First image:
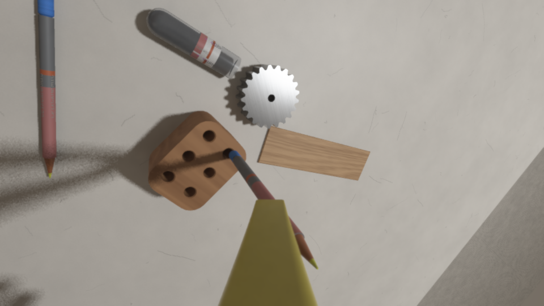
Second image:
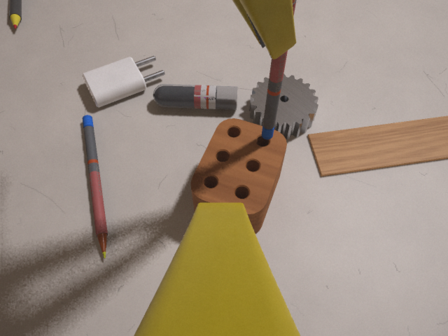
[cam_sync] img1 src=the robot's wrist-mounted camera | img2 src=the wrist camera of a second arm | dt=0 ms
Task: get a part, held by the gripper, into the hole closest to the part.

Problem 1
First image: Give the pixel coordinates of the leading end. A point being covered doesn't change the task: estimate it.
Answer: (233, 154)
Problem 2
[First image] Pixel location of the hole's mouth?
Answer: (228, 153)
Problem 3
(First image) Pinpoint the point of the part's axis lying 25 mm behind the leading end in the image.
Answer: (243, 167)
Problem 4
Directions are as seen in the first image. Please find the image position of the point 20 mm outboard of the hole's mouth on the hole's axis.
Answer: (235, 163)
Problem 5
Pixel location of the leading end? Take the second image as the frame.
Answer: (267, 135)
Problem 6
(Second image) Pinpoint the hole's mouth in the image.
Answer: (262, 140)
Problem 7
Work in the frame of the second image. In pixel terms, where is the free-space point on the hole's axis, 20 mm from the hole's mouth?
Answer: (265, 121)
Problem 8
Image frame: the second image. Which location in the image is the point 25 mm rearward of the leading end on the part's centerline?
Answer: (270, 111)
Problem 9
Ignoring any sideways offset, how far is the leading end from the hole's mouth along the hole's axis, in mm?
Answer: 3.1 mm
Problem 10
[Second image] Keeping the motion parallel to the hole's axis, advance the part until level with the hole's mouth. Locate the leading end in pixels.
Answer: (266, 138)
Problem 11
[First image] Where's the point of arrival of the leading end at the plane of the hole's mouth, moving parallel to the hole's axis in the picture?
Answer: (232, 153)
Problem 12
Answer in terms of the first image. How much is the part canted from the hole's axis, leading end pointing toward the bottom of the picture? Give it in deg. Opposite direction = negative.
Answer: 0
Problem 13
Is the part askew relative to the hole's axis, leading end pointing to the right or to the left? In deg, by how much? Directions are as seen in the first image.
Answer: 0°
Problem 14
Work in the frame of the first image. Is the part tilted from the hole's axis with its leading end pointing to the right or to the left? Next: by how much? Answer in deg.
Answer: 0°
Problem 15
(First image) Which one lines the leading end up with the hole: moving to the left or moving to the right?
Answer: left
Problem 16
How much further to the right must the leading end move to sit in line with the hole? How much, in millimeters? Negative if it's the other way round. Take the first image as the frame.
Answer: -3.0
